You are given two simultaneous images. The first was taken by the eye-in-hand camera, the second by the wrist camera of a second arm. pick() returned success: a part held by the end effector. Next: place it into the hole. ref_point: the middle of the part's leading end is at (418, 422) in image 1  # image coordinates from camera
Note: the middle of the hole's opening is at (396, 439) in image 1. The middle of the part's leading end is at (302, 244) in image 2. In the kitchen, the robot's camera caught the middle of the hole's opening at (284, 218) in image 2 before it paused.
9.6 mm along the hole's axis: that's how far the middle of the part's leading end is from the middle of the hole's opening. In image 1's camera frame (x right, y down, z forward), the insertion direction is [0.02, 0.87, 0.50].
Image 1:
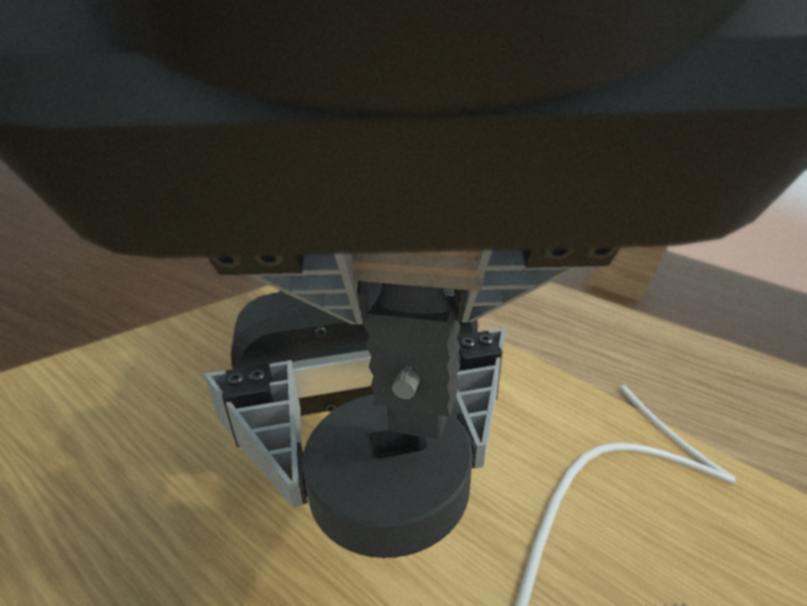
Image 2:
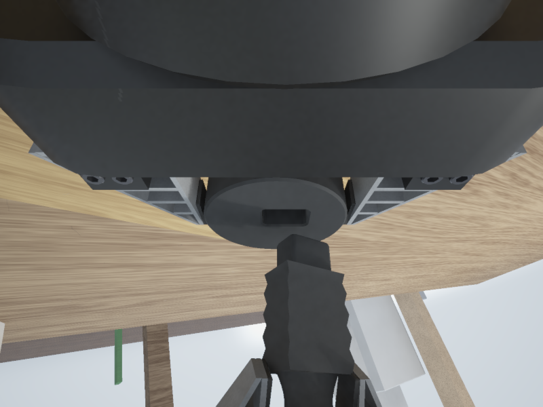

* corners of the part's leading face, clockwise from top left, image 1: (399, 407), (446, 414), (439, 439), (388, 430)
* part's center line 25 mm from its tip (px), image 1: (415, 360)
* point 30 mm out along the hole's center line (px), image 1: (393, 370)
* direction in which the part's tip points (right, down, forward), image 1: [0.05, 0.88, 0.47]
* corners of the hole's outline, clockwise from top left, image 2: (261, 210), (309, 210), (306, 225), (262, 225)
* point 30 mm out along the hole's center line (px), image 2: (286, 294)
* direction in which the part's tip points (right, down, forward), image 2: [0.02, -0.83, 0.55]
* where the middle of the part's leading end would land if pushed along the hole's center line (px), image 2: (301, 222)
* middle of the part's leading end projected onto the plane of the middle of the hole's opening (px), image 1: (418, 443)

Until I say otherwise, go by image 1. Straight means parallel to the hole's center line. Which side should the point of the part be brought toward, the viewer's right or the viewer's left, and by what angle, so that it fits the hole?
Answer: The viewer's left, 2°

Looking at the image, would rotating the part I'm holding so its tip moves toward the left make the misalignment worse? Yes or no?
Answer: No

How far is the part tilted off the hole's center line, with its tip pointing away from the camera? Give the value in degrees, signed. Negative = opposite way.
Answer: -1

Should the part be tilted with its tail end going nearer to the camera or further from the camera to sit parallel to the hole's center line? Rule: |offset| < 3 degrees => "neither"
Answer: neither

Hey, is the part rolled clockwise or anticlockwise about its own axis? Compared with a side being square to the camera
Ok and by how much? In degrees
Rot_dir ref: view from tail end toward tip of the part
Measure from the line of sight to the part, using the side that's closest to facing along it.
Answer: 16 degrees clockwise

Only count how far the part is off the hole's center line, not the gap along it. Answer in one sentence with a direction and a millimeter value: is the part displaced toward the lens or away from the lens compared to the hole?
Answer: It is displaced 2.0 mm toward the lens.

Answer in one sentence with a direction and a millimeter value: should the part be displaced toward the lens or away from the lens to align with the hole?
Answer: It should be displaced 2.0 mm away from the lens.

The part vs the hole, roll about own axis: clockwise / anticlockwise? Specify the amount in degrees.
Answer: 29 degrees clockwise

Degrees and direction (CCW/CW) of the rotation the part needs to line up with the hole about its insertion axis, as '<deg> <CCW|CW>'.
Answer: 29 CCW

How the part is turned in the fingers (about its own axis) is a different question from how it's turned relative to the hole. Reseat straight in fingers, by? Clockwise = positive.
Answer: -17°

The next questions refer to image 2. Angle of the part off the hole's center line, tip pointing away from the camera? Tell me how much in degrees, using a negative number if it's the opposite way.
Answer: 2

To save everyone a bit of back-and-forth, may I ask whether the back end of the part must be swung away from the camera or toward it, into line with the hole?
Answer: Away

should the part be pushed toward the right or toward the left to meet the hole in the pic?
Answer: toward the left

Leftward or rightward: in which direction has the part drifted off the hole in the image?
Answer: Rightward
